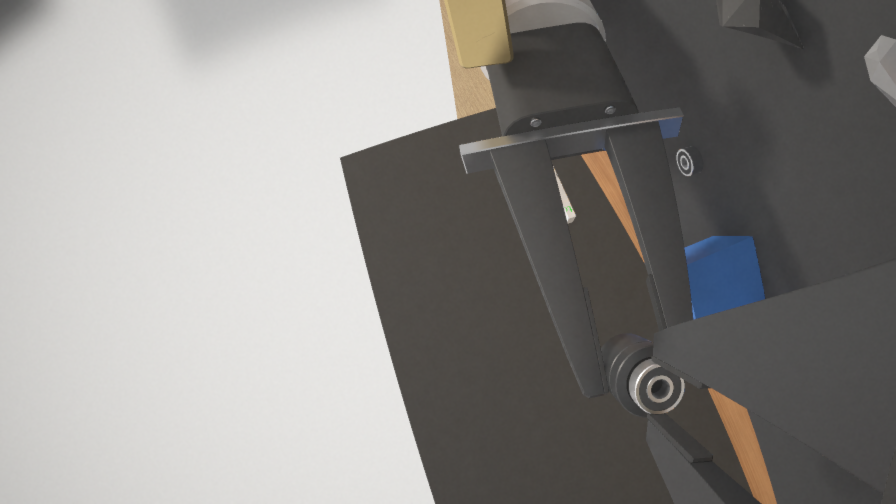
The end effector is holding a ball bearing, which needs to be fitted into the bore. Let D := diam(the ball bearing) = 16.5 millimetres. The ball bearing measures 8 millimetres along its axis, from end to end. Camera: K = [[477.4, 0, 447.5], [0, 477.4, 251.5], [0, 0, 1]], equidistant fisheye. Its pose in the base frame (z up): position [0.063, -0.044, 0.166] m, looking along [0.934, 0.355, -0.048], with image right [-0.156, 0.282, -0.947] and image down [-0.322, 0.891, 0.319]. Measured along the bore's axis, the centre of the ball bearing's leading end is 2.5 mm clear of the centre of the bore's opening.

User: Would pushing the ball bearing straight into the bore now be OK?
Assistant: Yes. It's lined up and straight, so guide it straight in.
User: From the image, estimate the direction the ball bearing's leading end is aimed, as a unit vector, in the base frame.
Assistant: [0.88, 0.44, -0.16]
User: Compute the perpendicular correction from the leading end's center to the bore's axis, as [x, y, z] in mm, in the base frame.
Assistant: [0.0, 0.0, 0.0]
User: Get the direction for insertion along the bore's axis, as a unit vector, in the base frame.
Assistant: [0.88, 0.44, -0.16]
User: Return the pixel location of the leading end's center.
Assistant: x=653, y=383
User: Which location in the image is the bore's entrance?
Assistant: x=651, y=382
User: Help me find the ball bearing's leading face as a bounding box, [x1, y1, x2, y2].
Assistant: [628, 358, 676, 408]
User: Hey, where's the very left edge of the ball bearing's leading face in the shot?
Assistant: x=628, y=384
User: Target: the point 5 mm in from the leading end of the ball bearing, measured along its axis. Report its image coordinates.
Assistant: x=657, y=387
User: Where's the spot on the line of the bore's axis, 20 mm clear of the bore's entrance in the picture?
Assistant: x=670, y=396
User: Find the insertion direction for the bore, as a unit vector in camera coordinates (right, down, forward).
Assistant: [0.13, 0.06, 0.99]
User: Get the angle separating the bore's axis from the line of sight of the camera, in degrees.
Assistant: 21
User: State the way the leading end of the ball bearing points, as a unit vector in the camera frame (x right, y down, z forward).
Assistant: [0.13, 0.06, 0.99]
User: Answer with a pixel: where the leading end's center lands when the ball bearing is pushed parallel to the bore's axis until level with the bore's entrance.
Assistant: x=651, y=382
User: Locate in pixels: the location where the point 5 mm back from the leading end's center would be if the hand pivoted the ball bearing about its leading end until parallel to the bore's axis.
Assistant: x=657, y=387
